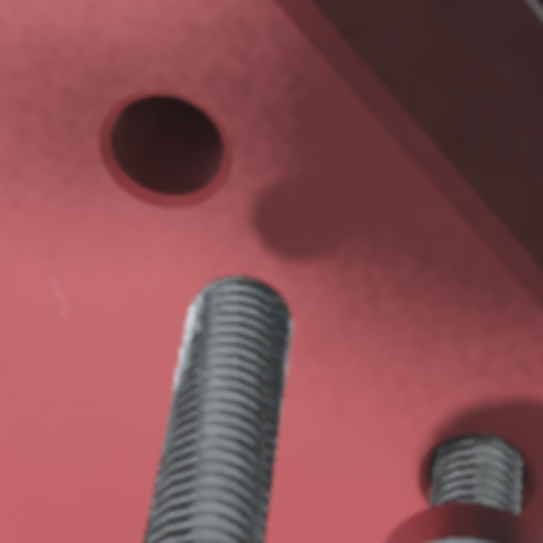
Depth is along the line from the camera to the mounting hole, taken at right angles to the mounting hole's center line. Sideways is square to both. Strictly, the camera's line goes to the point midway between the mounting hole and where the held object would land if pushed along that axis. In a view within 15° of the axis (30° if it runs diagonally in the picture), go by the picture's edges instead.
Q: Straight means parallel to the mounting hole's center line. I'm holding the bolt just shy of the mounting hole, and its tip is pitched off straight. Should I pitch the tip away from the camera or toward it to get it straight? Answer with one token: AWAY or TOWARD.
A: TOWARD
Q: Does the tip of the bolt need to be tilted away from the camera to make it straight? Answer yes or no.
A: no
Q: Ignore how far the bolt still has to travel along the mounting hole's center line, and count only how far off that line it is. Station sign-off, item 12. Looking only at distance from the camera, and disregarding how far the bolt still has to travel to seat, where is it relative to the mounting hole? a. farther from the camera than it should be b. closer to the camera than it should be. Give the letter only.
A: a
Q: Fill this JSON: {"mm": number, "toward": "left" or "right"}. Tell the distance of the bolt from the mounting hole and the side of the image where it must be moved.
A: {"mm": 9, "toward": "left"}
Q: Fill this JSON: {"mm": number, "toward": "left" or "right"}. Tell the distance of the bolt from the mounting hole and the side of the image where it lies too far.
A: {"mm": 9, "toward": "right"}
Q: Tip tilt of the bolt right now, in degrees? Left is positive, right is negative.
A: +3°
